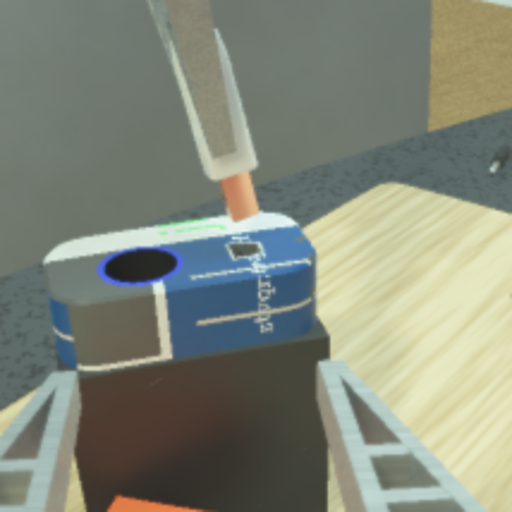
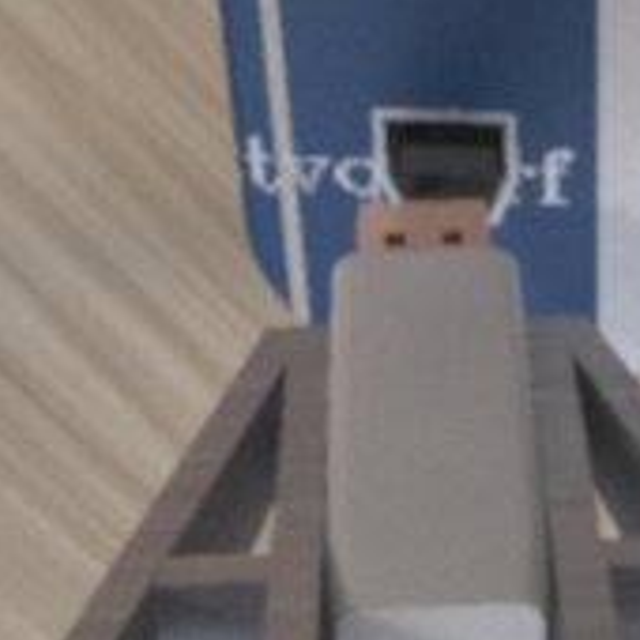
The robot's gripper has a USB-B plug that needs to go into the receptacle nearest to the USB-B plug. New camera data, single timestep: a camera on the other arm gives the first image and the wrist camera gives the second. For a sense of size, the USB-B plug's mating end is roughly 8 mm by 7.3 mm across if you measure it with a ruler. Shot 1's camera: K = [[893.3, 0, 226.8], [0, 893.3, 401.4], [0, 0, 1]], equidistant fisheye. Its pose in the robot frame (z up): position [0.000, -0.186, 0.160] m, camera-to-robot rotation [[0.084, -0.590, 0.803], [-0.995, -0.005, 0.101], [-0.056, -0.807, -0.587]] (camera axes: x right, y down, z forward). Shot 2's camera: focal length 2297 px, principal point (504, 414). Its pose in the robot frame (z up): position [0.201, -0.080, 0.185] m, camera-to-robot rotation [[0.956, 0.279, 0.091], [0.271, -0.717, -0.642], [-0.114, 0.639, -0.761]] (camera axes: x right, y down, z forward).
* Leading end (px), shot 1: (243, 215)
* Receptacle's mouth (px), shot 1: (245, 249)
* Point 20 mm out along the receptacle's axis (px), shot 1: (241, 177)
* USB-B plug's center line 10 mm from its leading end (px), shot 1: (233, 178)
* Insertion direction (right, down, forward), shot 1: [0.06, 0.81, 0.59]
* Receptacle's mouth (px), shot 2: (446, 167)
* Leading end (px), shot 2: (424, 252)
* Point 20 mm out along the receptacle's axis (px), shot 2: (402, 352)
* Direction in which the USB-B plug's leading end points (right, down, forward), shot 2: [-0.05, -0.50, 0.87]
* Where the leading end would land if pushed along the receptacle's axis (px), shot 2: (445, 167)
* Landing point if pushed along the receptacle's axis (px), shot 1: (245, 249)
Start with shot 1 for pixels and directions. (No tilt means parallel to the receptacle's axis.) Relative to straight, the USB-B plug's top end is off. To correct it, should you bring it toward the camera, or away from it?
toward
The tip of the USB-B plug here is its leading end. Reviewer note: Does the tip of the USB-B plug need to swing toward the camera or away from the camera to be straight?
The tip needs to swing 7° away from the camera.
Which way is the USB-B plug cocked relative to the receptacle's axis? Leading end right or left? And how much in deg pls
12° right
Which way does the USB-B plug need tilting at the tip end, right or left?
Left
